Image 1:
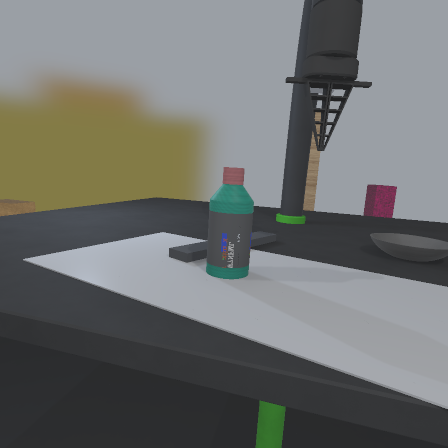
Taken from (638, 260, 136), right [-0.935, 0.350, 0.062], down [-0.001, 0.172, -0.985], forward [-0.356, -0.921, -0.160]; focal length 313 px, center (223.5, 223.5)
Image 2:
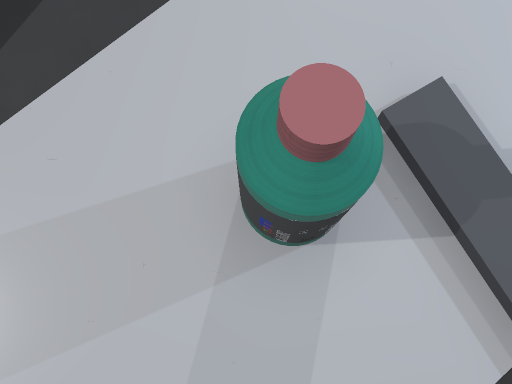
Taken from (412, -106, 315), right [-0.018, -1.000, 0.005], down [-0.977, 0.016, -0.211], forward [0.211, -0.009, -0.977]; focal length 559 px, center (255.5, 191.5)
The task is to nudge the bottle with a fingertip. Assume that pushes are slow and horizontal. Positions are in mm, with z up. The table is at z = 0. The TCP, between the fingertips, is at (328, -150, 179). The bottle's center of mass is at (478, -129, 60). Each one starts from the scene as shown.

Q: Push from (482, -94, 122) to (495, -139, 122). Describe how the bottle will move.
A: It starts to tip over.

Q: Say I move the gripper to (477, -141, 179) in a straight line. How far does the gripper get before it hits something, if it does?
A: All the way

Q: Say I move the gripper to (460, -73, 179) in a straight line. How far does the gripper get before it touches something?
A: All the way

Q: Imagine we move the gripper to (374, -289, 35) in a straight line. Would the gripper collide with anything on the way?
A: No
